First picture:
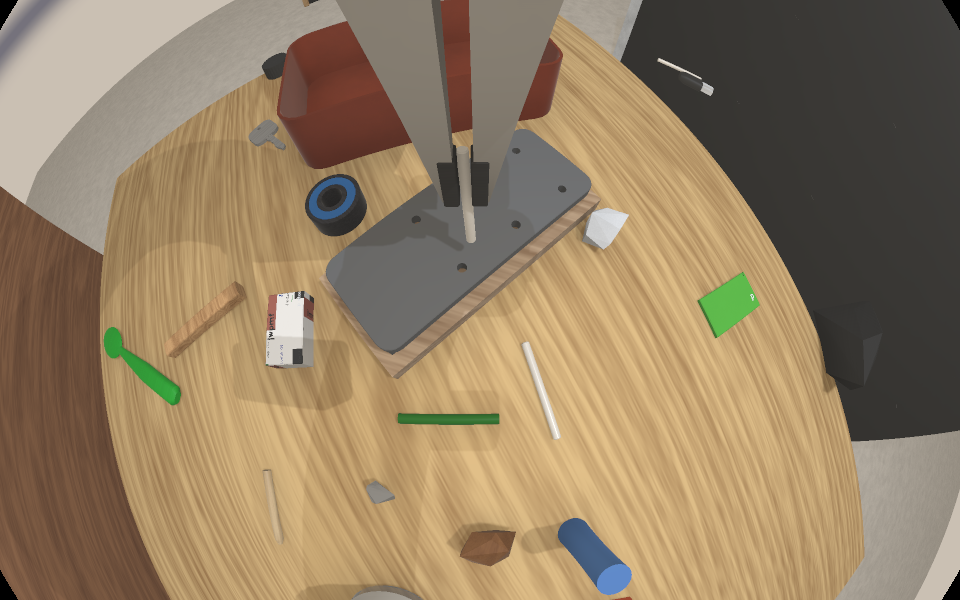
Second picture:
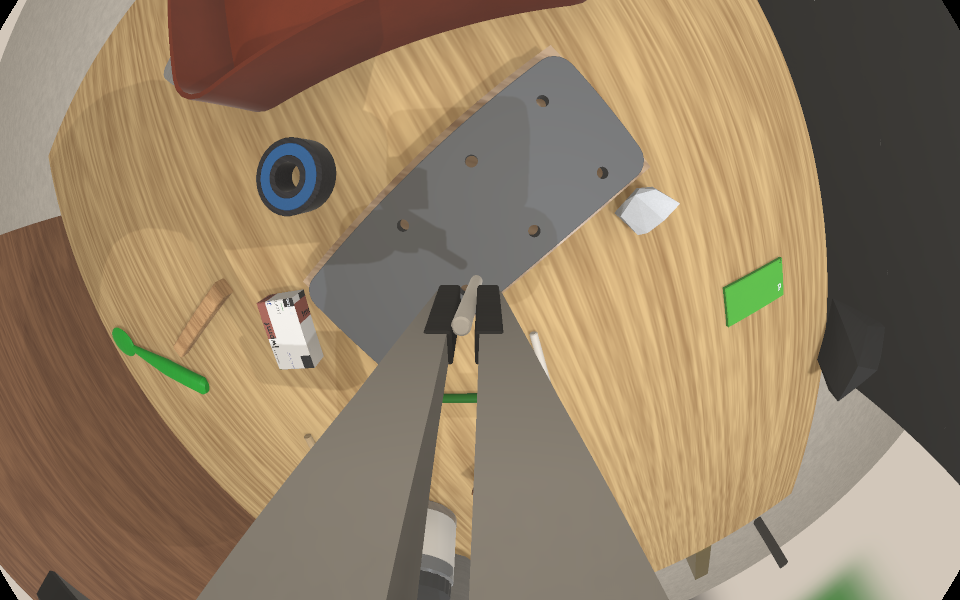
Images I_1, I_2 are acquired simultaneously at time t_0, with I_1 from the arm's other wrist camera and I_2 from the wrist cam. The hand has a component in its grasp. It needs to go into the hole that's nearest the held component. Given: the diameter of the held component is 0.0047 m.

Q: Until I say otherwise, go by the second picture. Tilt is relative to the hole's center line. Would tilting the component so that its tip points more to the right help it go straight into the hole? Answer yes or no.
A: no
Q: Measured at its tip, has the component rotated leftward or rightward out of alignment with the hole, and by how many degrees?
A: Rightward, 3.6°
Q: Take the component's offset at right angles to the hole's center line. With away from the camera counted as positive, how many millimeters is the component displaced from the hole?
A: -9.3 mm
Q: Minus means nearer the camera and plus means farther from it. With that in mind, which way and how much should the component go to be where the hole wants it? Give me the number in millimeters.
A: +9.3 mm
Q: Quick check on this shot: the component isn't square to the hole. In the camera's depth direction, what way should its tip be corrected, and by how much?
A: Toward the camera, 6.4°
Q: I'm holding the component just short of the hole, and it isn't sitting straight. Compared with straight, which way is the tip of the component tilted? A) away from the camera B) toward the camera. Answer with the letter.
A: A
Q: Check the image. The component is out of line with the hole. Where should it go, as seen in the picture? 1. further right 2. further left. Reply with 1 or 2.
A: 2
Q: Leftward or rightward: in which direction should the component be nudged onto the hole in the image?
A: Leftward
